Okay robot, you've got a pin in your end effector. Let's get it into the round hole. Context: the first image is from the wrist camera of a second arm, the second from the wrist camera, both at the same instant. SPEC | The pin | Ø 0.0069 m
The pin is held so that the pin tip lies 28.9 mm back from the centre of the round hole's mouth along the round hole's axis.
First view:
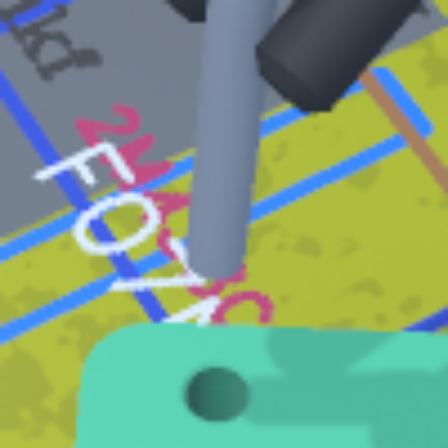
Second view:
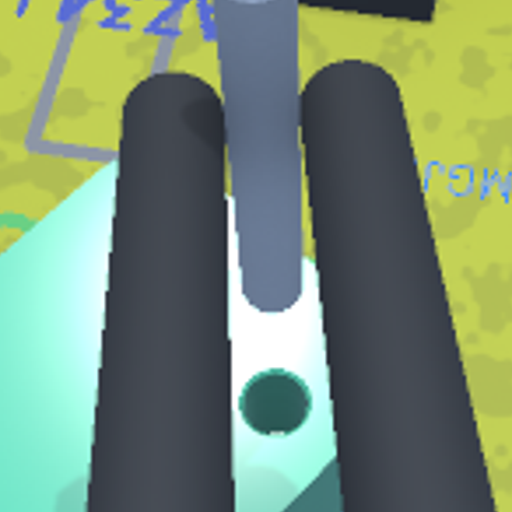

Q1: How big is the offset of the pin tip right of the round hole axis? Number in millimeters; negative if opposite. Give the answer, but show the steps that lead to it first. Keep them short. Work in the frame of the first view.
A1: Leading end at [214, 259], round hole at [217, 392]
Gap along the axis ≈ 28.9 mm
Pushed straight in, it lands at [212, 390]
Its miss has a component of 5.0 px left
Scale that way ≈ 7.89 px/mm
Offset = 5.0 / 7.89 = 0.6 mm
=> -0.6
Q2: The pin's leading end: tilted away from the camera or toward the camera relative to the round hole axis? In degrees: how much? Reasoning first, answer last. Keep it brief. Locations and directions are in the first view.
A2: If it were straight, the pin would be seen about 34° from end-on
It's seen about 38° from end-on
Its upper end leans 38 - 34 = 4° away from the camera, so its leading end points toward the camera
=> Toward, 4°
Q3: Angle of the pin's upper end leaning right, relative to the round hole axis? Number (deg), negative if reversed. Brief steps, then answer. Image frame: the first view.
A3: Leading end at [214, 259]
30 mm back along its center line: [234, 79]
If it were straight, that would be at [216, 93]
The difference has a component of 17.2 px right
At about 9.73 px/mm, that's 17.2 / 9.73 = 1.8 mm
Its upper end leans asin(1.8 / 30) = 3° that way, so its leading end points left
=> +3
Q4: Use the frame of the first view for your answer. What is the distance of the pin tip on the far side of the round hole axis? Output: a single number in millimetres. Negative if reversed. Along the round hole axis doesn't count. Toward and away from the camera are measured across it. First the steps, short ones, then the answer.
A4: The first view: leading end at [214, 259], round hole at [217, 392]
The second view: leading end at [272, 286], round hole at [275, 402]
Let g be the gap along the axis, d the offset away from the first view's camera, and s the offset to the right in the first view
s ≈ -0.6 mm
In the first view it looks 15.1 mm out along the axis: 0.51 g + 0.86 d = 15.1
In the second view it looks 12.3 mm out along the axis: 0.42 g - 0.65 d - 0.64 s = 12.3
Solving: g = 29.0 mm, d = 0.4 mm
=> +0.4
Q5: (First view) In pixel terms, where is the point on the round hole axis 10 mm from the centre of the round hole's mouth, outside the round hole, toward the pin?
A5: [218, 349]
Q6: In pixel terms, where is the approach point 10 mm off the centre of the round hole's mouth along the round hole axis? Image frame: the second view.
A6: [272, 366]
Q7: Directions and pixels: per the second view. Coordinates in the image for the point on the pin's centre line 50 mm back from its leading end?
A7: [257, 45]
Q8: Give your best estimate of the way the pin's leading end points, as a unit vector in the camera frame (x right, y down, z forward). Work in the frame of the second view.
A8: [0.06, 0.56, 0.82]
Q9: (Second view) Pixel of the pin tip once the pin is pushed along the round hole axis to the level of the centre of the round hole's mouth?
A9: [280, 400]
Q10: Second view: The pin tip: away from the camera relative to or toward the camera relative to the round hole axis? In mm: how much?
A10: Away, 0.3 mm
